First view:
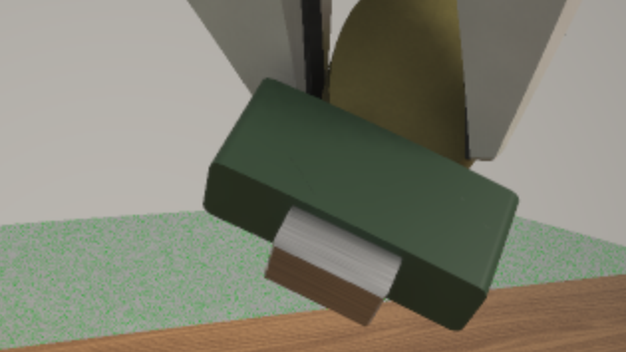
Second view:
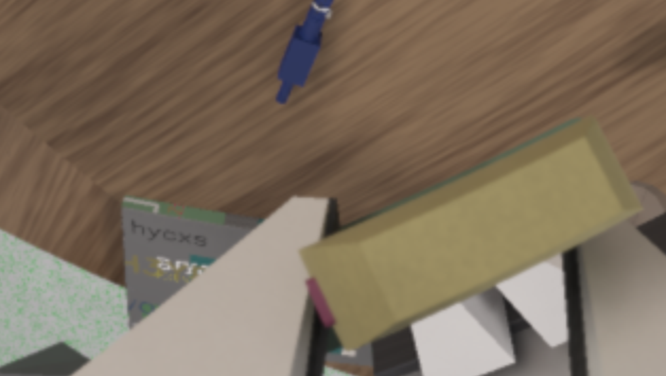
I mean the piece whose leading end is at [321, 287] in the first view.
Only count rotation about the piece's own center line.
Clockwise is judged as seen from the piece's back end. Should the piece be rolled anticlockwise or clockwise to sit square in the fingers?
clockwise
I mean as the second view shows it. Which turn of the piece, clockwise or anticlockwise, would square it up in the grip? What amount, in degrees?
clockwise, 27°
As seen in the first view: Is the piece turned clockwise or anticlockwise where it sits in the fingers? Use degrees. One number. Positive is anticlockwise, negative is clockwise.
-27
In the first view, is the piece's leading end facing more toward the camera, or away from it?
toward
